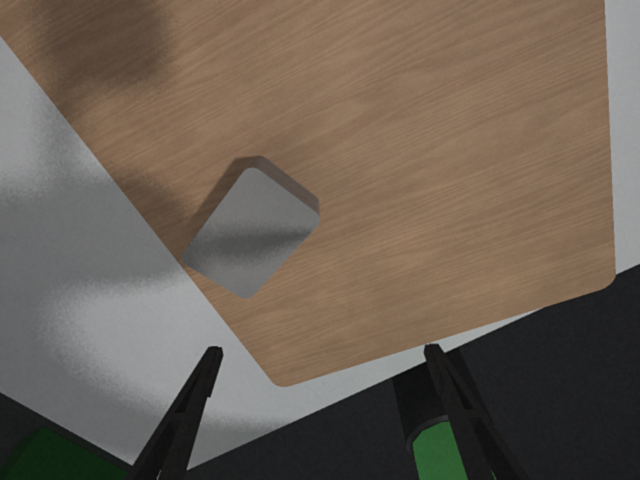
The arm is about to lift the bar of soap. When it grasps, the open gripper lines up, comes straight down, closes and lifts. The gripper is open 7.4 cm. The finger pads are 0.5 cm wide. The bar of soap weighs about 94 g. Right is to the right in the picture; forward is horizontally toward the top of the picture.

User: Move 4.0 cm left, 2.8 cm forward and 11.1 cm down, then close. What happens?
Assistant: It slips out as the fingers close.

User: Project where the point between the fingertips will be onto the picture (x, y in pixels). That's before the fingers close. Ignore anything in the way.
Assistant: [255, 177]

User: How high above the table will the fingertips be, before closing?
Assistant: 1.6 cm
